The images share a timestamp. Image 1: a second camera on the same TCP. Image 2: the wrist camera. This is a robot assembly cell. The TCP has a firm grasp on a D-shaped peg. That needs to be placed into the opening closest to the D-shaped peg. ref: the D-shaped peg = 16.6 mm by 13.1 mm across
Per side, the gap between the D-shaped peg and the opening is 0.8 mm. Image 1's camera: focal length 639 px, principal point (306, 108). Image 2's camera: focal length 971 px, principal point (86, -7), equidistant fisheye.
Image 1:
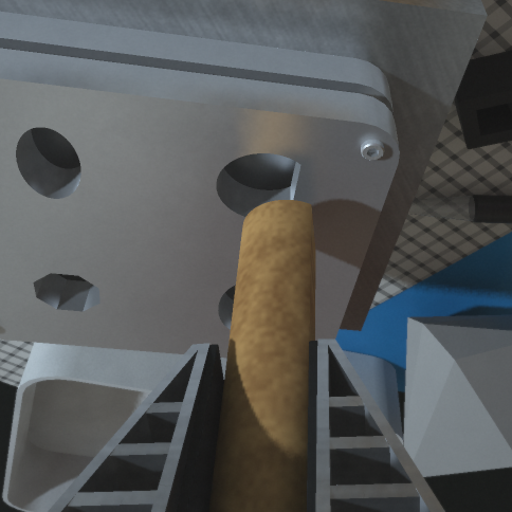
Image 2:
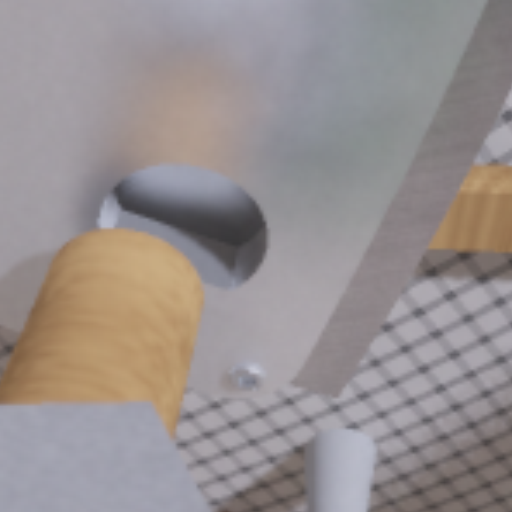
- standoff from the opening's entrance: 6.0 mm
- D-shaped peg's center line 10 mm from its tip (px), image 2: (104, 355)
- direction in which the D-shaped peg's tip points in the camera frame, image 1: [0.02, -0.65, 0.76]
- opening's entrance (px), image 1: (265, 188)
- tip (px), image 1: (287, 229)

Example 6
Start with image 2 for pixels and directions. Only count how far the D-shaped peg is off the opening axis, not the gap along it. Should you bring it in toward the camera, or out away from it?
In toward the camera

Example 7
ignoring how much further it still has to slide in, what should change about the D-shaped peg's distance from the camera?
make it closer
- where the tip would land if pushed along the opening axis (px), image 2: (136, 256)
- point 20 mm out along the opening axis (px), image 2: (148, 366)
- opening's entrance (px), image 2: (182, 234)
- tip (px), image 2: (125, 291)

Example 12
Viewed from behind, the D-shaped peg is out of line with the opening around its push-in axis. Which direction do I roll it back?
Clockwise
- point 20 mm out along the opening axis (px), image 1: (259, 279)
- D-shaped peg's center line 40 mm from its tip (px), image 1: (276, 462)
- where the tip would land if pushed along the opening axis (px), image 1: (288, 205)
